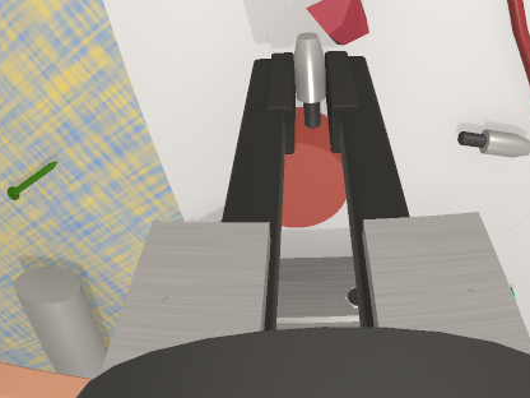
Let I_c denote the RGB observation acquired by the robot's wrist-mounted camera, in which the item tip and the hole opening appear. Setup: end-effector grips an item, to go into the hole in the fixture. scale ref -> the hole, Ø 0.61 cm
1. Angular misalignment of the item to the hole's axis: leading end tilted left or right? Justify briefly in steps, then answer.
Leading end at (313, 125)
30 mm back along its center line: (307, 40)
If it were straight, that would be at (310, 40)
The difference has a component of 3.0 px left
At about 3.24 px/mm, that's 3.0 / 3.24 = 0.9 mm
Its tail end leans asin(0.9 / 30) = 2° that way, so its leading end points right
Answer: Right

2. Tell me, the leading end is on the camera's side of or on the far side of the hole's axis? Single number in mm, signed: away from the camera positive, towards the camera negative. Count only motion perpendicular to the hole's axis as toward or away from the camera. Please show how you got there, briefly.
Leading end at (313, 125), hole at (360, 296)
Gap along the axis ≈ 76.1 mm
Pushed straight in, it lands at (315, 285)
Its miss has a component of 10.3 px away from the camera
Scale that way ≈ 1.77 px/mm
Offset = 10.3 / 1.77 = 5.8 mm
Answer: +5.8

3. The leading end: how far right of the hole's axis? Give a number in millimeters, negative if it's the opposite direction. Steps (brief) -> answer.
Leading end at (313, 125), hole at (360, 296)
Gap along the axis ≈ 76.1 mm
Pushed straight in, it lands at (315, 285)
Its miss has a component of 45.7 px left
Scale that way ≈ 2.48 px/mm
Offset = 45.7 / 2.48 = 18.4 mm
Answer: -18.4

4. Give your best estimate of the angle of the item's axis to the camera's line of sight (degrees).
60

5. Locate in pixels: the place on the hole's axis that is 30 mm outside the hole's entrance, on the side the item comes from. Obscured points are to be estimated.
(364, 242)

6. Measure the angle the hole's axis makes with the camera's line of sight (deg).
42

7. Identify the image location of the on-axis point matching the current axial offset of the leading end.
(369, 134)
